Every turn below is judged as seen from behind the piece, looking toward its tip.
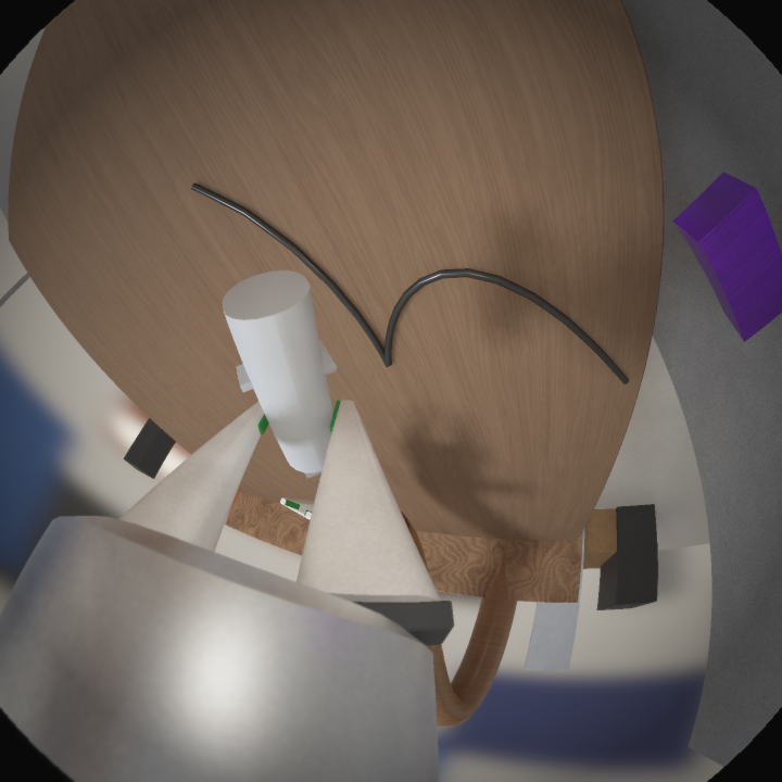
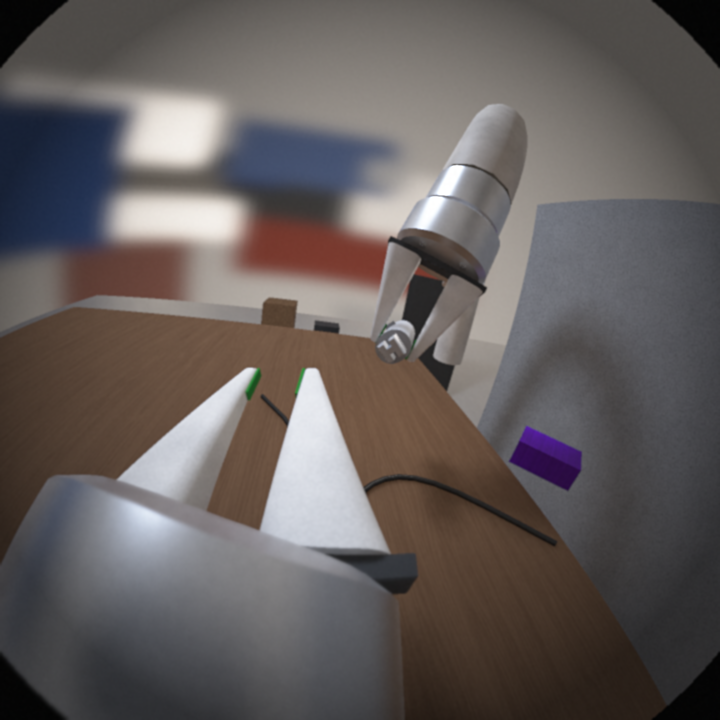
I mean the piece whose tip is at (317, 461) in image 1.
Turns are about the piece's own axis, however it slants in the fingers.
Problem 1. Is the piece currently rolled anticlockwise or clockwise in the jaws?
Anticlockwise
